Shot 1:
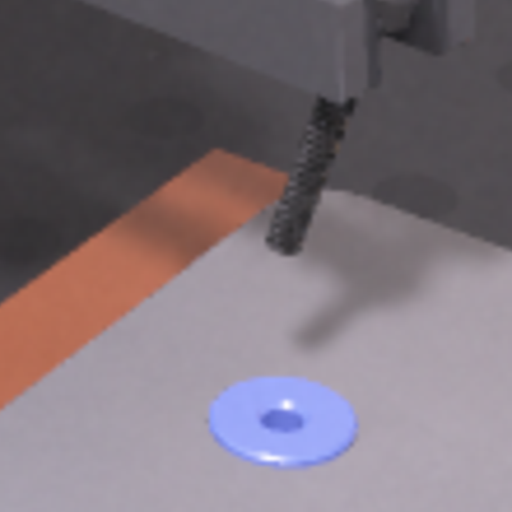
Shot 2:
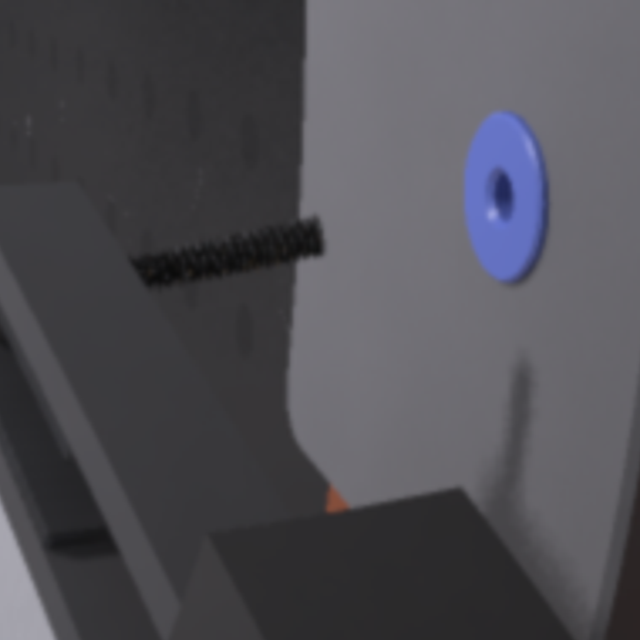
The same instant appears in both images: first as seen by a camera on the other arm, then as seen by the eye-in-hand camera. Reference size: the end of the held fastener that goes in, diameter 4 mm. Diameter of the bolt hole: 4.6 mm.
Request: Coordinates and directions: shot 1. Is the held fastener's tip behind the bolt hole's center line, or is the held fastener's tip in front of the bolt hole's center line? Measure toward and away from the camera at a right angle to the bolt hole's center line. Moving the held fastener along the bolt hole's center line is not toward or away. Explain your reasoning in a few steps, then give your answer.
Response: Shot 1: tip at (281, 246), bolt hole at (283, 416)
Shot 2: tip at (320, 235), bolt hole at (499, 198)
Let g be the gap along the axis, d the offset away from shot 1's camera, and s the offset to the right in shot 1
s ≈ -2.1 mm
In shot 1 it looks 17.4 mm out along the axis: 0.82 g + 0.57 d = 17.4
In shot 2 it looks 1.4 mm across the axis (down is positive): 0.98 d + 0.2 s = 1.4
Solving: g = 19.9 mm, d = 1.9 mm
Final answer: Behind

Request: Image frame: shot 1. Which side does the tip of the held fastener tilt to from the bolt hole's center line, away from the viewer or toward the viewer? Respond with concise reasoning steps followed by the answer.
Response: If it were straight, the held fastener would be seen about 59° from end-on
It's seen about 64° from end-on
Its back end leans 64 - 59 = 5° away from the viewer, so its tip points toward the viewer
Final answer: Toward

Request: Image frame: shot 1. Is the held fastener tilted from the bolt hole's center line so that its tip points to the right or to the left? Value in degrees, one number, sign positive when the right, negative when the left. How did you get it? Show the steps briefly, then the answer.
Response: Tip at (281, 246)
10 mm back along its center line: (313, 162)
If it were straight, that would be at (291, 162)
The difference has a component of 22.4 px to the right
At about 9.93 px/mm, that's 22.4 / 9.93 = 2.3 mm
Its back end leans asin(2.3 / 10) = 13° that way, so its tip points to the left
Final answer: -13

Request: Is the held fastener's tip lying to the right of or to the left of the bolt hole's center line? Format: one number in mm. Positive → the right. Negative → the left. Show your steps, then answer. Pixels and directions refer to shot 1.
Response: Tip at (281, 246), bolt hole at (283, 416)
Gap along the axis ≈ 19.9 mm
Pushed straight in, it lands at (264, 404)
Its miss has a component of 19.6 px to the left
Scale that way ≈ 9.34 px/mm
Offset = 19.6 / 9.34 = 2.1 mm
Final answer: -2.1

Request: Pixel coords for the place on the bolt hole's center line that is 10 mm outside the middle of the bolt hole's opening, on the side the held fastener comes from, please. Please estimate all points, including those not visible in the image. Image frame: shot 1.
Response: (292, 338)

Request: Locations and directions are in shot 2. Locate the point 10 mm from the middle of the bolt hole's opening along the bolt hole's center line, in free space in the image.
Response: (406, 209)

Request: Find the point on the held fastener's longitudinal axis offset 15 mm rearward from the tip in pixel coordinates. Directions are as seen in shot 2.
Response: (157, 270)

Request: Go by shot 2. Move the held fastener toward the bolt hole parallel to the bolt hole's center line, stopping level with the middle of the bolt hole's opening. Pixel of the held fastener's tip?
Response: (512, 212)

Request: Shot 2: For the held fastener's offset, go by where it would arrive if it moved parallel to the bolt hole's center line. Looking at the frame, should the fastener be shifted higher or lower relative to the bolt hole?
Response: Higher

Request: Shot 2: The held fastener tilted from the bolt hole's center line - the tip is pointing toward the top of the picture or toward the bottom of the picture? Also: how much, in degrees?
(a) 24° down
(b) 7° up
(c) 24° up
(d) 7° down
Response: b
